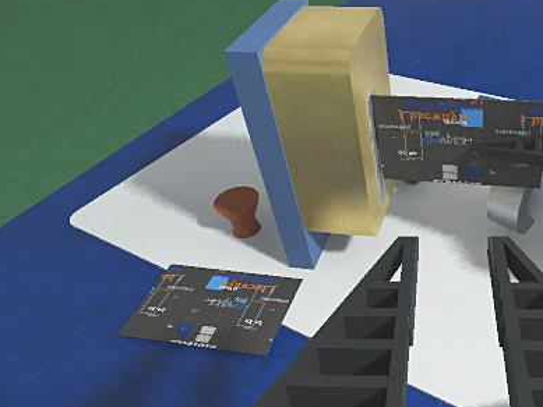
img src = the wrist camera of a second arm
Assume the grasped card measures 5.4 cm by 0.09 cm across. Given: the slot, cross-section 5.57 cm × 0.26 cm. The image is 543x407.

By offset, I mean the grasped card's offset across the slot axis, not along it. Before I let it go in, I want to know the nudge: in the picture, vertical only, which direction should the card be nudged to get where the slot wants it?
Down
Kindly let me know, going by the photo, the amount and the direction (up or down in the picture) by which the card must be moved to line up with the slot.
Down, 5.5 mm
